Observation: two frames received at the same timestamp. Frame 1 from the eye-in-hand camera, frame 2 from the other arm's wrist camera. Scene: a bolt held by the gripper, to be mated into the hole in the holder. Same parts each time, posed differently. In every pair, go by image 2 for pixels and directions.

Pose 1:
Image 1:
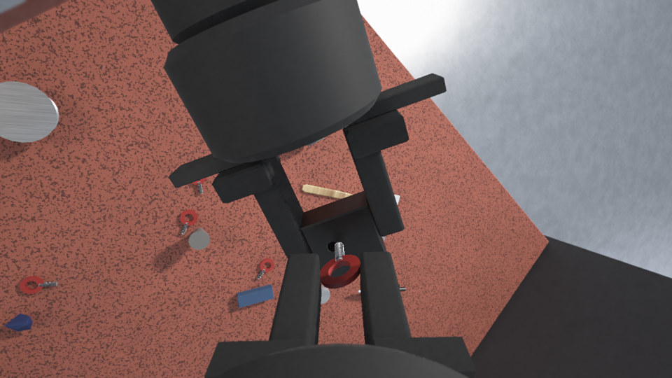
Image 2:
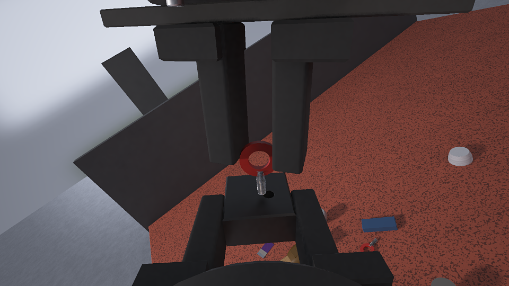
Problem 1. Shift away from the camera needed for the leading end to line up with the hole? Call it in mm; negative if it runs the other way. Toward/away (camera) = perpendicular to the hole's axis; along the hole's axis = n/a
1.3
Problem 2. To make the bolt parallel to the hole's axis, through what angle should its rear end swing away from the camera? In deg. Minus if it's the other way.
0
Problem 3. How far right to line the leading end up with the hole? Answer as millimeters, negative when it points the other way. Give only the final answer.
3.1
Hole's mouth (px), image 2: [268, 194]
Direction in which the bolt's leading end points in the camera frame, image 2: [0.08, 0.87, 0.48]
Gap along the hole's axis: 2.4 mm

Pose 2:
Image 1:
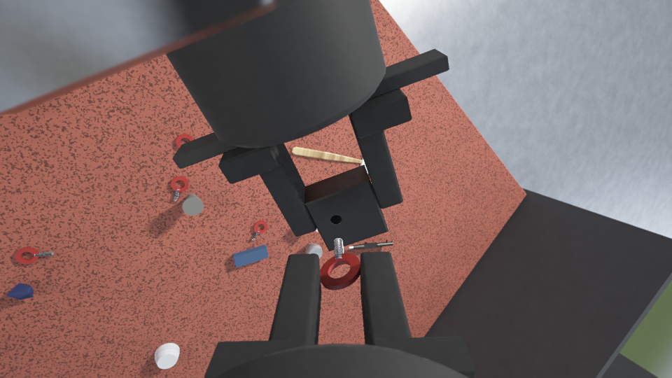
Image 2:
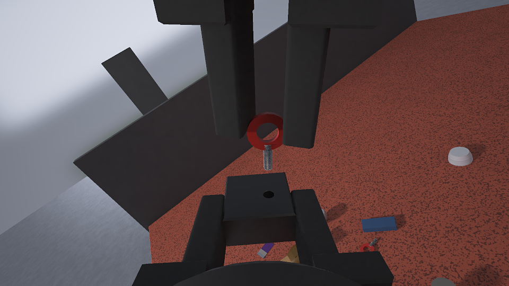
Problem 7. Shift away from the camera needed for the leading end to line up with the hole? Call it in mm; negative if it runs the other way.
-1.2
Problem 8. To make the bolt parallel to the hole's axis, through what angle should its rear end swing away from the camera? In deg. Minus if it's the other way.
2
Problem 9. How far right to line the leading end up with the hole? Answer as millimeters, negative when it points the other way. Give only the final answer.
-0.3
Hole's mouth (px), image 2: [268, 194]
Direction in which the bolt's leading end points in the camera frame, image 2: [0.05, 0.86, 0.51]
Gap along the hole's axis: 14.4 mm

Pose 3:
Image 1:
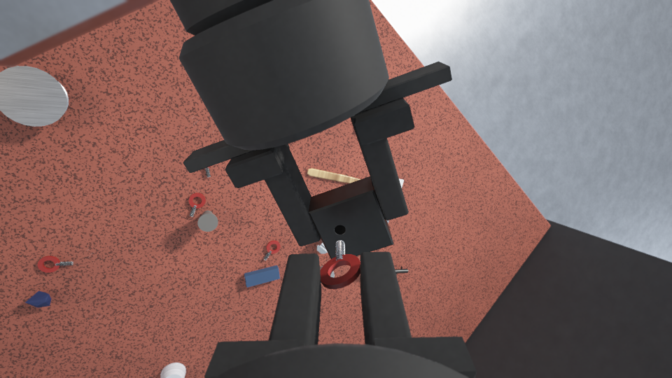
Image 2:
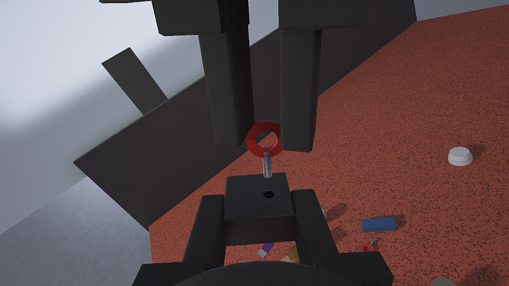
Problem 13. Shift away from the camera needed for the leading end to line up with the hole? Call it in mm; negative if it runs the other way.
0.0
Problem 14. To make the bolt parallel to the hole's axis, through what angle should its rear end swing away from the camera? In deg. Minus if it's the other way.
0
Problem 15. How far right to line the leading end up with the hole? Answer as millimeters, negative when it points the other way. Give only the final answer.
0.0
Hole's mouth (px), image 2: [268, 194]
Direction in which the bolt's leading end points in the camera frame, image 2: [0.06, 0.87, 0.49]
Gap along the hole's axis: 11.2 mm

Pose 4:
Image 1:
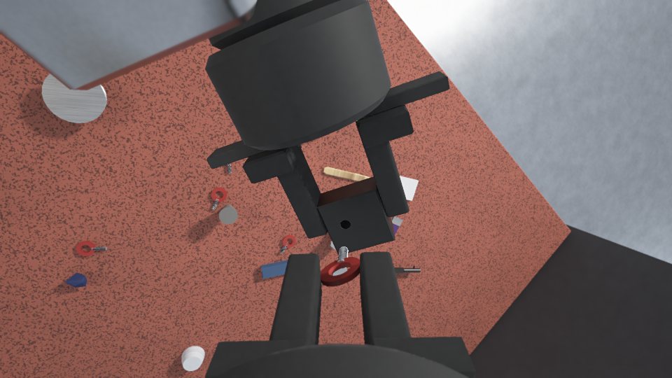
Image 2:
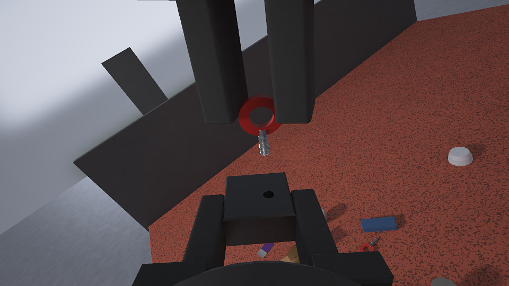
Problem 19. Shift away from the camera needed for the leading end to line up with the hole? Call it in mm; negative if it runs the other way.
1.0
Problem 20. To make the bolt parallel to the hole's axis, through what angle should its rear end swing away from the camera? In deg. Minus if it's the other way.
10
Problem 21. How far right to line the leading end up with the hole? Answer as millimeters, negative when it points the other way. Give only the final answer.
0.8
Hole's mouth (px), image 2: [268, 194]
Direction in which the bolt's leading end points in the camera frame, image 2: [0.11, 0.77, 0.62]
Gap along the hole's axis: 23.8 mm
